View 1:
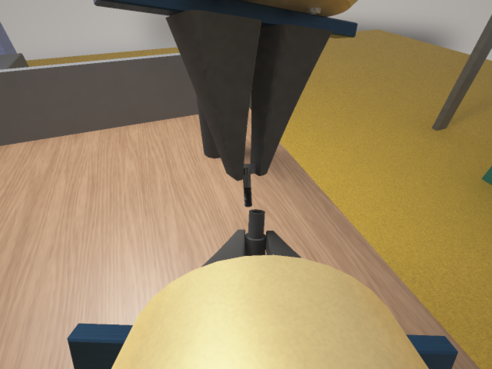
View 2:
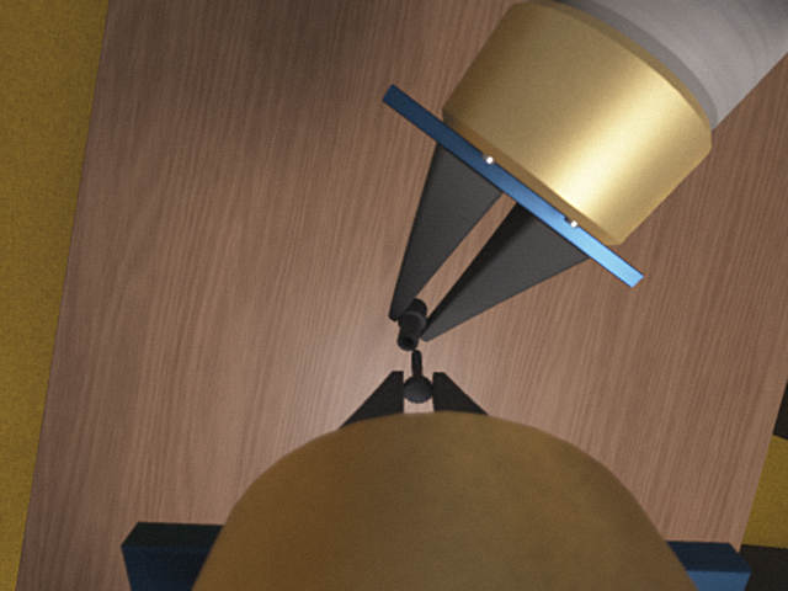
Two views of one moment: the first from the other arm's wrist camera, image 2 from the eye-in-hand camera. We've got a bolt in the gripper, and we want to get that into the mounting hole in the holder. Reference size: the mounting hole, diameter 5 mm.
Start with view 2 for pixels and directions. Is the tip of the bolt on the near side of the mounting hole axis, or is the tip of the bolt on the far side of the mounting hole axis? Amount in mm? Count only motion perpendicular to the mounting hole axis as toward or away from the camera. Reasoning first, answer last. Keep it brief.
View 2: tip at [416, 353], mounting hole at [407, 342]
View 1: tip at [248, 205], mounting hole at [257, 211]
Let g be the gap along the axis, d the offset away from view 2's camera, and s the offset to the right in view 2
s ≈ 3.9 mm
In view 2 it looks 3.4 mm out along the axis: 0.59 g + 0.81 d - 0.02 s = 3.4
In view 1 it looks 2.7 mm out along the axis: 0.95 g + 0.26 d - 0.15 s = 2.7
Solving: g = 2.9 mm, d = 2.2 mm
Answer: Far side, 2.2 mm
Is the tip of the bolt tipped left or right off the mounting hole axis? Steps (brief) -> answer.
Tip at [416, 353]
20 mm back along its center line: [418, 391]
If it were straight, that would be at [410, 391]
The difference has a component of 7.5 px right
At about 3.11 px/mm, that's 7.5 / 3.11 = 2.4 mm
Its tail end leans asin(2.4 / 20) = 7° that way, so its tip points left
Answer: Left
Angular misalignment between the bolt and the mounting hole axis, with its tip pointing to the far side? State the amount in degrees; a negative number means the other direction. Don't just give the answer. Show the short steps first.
If it were straight, the bolt would be seen about 37° from end-on
It's seen about 37° from end-on
Its tail end leans 37 - 37 = 0°
Answer: 0
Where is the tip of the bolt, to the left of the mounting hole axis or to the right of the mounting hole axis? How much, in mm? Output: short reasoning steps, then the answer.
Tip at [416, 353], mounting hole at [407, 342]
Gap along the axis ≈ 2.8 mm
Pushed straight in, it lands at [417, 349]
Its miss has a component of 10.7 px right
Scale that way ≈ 2.72 px/mm
Offset = 10.7 / 2.72 = 3.9 mm
Answer: Right, 3.9 mm
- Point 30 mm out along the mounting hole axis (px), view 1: [260, 152]
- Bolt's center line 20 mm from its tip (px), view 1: [246, 167]
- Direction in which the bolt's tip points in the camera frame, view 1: [0.06, 0.96, 0.27]
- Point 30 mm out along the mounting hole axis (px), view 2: [396, 399]
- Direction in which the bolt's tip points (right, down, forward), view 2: [0.02, -0.49, 0.87]
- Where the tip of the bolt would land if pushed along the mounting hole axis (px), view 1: [248, 211]
